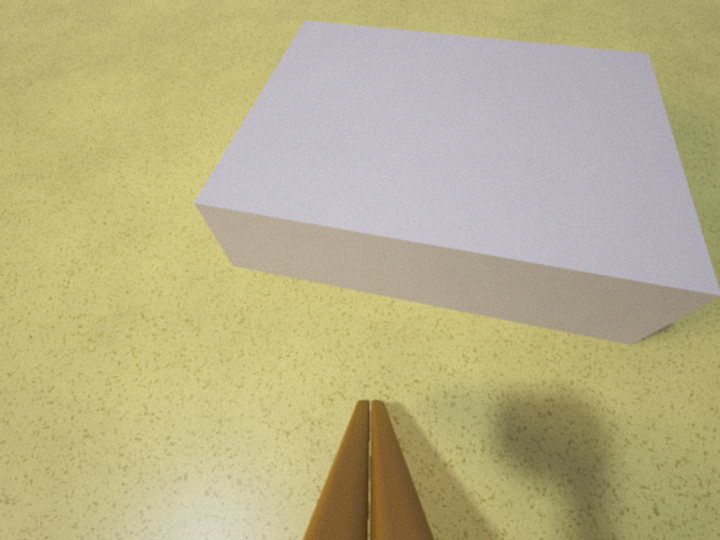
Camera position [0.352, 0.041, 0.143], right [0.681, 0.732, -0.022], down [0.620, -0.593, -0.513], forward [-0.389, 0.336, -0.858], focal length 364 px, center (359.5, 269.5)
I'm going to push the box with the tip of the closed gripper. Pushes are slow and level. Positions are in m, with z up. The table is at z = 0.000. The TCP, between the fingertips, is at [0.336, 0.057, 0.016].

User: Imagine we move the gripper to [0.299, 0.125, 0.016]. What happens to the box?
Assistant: It slides along with almost no turn.

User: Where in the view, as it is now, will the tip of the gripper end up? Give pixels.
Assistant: [424, 229]

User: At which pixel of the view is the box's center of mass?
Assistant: [443, 158]

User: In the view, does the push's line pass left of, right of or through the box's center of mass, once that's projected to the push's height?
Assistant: Through it
